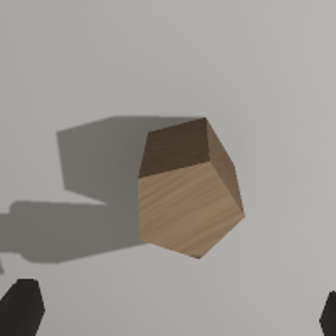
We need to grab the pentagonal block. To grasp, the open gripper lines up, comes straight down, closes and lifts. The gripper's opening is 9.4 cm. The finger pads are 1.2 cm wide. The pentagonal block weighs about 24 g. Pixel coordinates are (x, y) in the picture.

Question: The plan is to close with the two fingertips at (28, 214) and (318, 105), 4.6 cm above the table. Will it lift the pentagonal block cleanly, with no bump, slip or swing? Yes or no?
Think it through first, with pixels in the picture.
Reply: Way in: clear.
Between the pads: nothing. They close 0.5 cm short of it.
Answer: No
